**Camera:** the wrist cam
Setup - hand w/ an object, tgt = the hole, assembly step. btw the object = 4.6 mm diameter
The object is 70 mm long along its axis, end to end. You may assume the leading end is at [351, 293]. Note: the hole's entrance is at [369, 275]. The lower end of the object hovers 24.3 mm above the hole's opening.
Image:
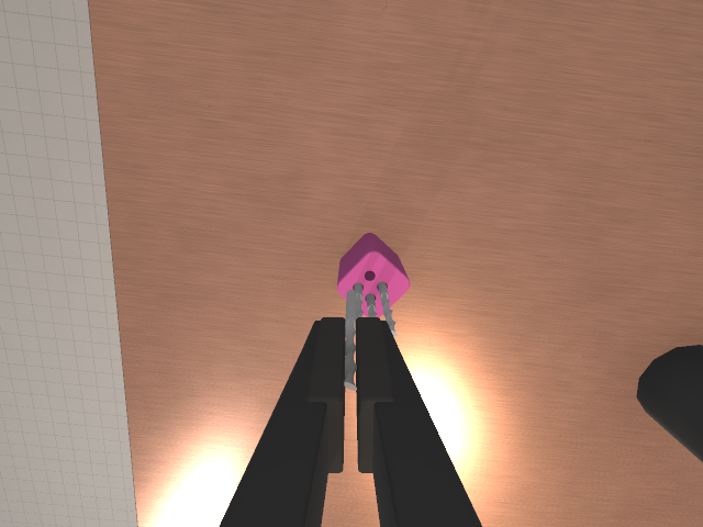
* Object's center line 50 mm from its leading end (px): [350, 349]
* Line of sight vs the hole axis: 20.0°
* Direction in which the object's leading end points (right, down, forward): [0.01, -0.30, 0.95]
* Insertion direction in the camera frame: [0.00, -0.30, 0.95]
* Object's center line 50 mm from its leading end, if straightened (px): [351, 348]
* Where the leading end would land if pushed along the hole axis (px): [351, 276]
